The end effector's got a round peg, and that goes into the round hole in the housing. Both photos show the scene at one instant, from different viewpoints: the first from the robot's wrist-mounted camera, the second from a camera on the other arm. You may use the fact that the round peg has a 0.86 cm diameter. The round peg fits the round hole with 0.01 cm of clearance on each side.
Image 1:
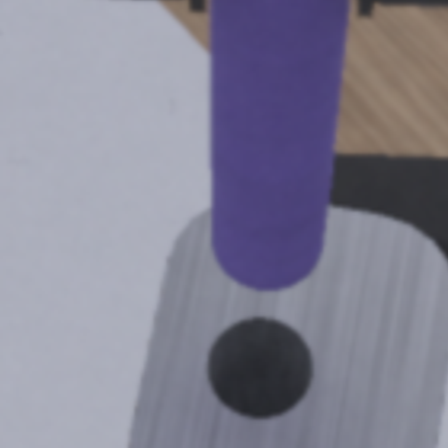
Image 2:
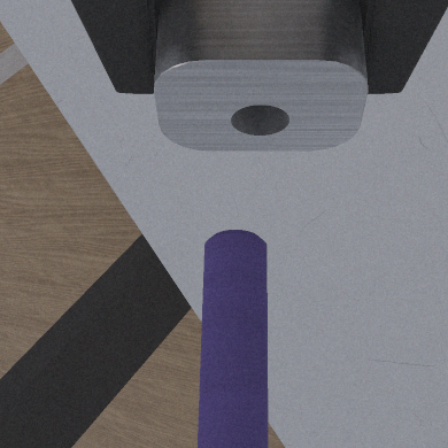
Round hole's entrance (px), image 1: (260, 367)

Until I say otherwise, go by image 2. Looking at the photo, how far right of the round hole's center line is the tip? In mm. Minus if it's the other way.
-3.6
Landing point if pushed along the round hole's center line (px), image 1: (261, 325)
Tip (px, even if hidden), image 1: (267, 242)
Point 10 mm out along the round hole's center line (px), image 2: (261, 180)
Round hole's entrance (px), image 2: (260, 120)
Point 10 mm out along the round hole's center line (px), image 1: (263, 327)

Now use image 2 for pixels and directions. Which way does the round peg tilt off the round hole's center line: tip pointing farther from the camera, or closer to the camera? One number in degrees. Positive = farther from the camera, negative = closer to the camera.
0

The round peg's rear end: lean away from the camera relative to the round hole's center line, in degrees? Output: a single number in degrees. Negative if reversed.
0
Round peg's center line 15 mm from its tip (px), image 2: (234, 348)
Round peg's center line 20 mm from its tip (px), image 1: (273, 132)
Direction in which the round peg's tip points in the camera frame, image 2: [0.01, -0.85, 0.53]
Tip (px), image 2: (235, 239)
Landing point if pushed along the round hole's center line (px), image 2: (236, 122)
